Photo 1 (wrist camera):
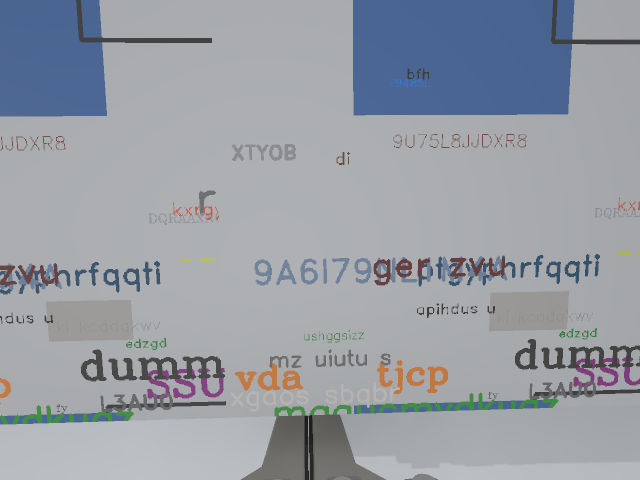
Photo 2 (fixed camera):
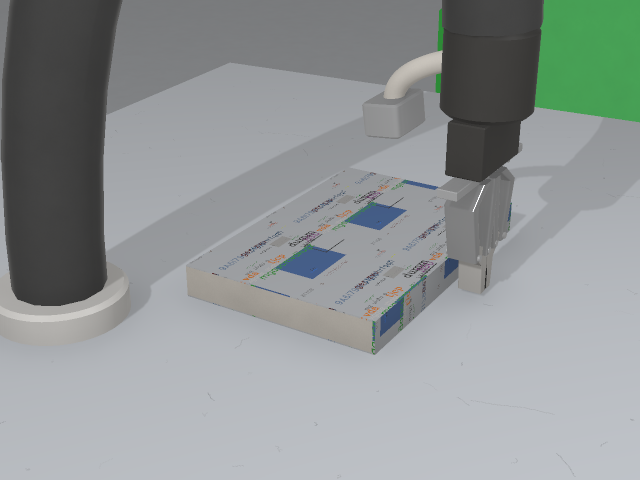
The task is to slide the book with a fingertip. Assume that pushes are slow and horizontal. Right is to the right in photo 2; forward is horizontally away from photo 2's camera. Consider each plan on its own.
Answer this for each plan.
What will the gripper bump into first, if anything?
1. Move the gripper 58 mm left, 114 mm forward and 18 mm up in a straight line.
The book
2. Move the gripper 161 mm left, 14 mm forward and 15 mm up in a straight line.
The book
